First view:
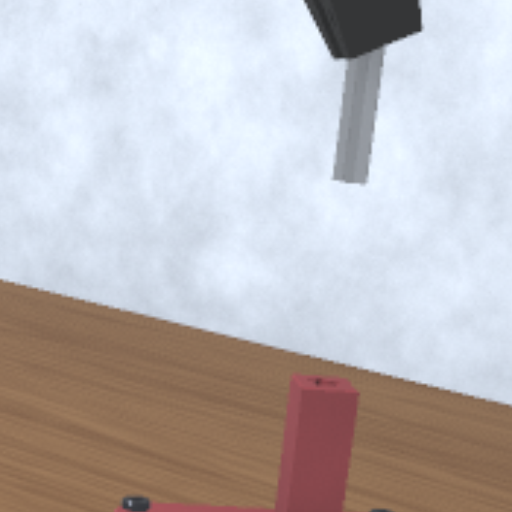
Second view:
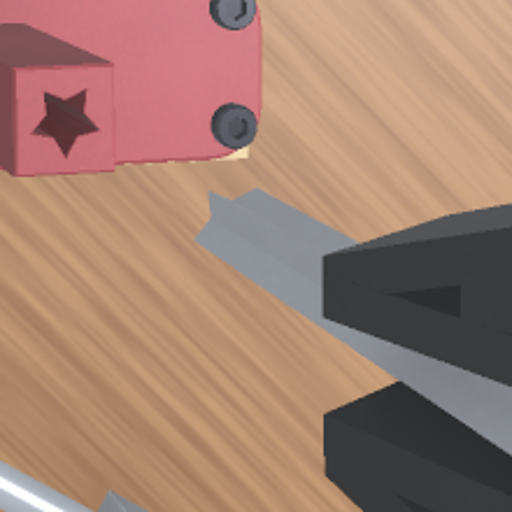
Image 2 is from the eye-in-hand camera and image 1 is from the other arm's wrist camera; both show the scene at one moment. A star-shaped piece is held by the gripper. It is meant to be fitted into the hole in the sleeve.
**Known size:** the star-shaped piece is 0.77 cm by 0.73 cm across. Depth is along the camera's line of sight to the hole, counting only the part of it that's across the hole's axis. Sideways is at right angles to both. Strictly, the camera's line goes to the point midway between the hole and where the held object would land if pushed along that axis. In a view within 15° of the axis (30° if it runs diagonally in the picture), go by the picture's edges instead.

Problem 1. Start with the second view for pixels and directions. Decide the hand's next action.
It's lined up and straight, so guide it straight in.
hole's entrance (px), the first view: [324, 382]
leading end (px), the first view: [350, 182]
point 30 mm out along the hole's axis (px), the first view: [342, 248]
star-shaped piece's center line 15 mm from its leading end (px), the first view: [360, 108]
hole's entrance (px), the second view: [65, 120]
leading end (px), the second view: [232, 224]
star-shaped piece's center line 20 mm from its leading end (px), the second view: [354, 298]
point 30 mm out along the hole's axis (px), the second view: [168, 183]
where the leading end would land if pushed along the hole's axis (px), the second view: [65, 122]
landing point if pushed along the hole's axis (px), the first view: [324, 382]
